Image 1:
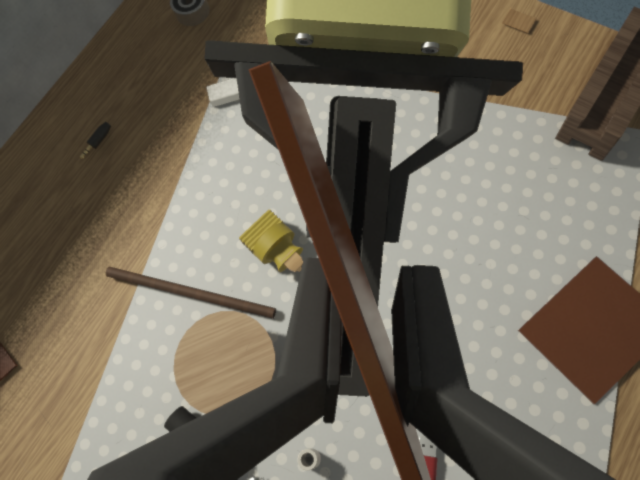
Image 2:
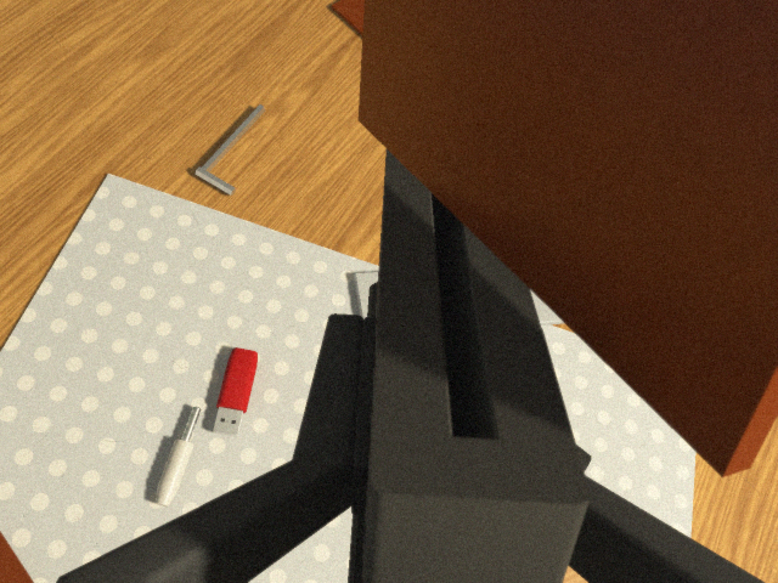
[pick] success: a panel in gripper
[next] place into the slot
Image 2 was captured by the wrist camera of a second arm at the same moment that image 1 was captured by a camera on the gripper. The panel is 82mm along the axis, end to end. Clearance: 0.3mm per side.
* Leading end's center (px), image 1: (344, 230)
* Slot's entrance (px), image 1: (355, 255)
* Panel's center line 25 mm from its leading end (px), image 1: (348, 250)
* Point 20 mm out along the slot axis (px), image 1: (360, 275)
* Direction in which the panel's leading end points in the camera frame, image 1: [0.01, -0.19, 0.98]
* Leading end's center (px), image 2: (484, 234)
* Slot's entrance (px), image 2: (447, 220)
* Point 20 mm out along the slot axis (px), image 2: (469, 37)
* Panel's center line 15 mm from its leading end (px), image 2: (509, 91)
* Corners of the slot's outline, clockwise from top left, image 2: (425, 121), (444, 122), (495, 437), (452, 434)
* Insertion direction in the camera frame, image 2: [-0.06, 0.84, 0.53]
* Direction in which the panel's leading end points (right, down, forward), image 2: [-0.08, 0.83, 0.55]
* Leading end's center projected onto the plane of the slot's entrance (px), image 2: (481, 251)
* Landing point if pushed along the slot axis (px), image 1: (344, 228)
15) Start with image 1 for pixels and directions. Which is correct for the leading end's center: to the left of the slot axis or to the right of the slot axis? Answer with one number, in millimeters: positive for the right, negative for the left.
-3
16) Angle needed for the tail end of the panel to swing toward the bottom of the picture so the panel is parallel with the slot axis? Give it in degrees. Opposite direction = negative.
+1
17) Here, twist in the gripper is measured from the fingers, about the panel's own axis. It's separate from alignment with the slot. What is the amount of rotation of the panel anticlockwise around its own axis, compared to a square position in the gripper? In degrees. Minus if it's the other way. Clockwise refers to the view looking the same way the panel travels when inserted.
+24
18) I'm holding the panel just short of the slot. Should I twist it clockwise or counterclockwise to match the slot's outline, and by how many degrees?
Clockwise, 24 degrees.
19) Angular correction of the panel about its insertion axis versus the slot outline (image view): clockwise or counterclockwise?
clockwise
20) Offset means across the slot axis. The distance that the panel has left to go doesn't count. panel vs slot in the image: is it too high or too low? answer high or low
high
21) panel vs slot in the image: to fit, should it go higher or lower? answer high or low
low
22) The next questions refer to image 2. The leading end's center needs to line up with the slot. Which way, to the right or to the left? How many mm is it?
4 mm left
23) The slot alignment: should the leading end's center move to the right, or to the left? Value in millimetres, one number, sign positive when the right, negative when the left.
-4
